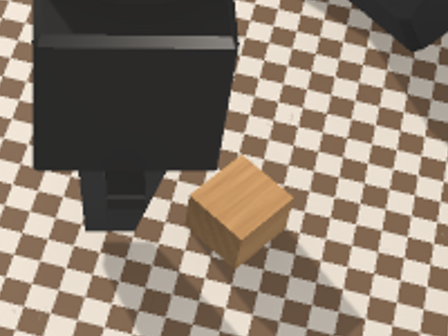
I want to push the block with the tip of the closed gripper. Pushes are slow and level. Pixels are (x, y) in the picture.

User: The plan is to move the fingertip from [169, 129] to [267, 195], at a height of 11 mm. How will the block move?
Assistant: It slides, and turns clockwise by about 45° (seen from above).
